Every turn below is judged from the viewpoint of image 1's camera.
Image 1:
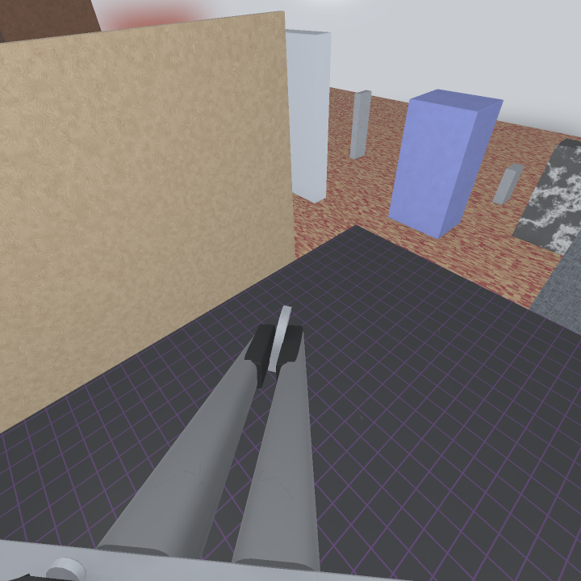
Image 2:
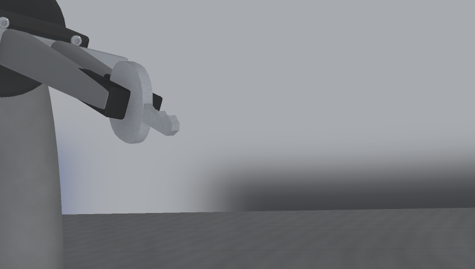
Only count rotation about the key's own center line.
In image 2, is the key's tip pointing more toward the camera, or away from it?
Toward
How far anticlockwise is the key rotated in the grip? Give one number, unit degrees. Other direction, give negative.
-12
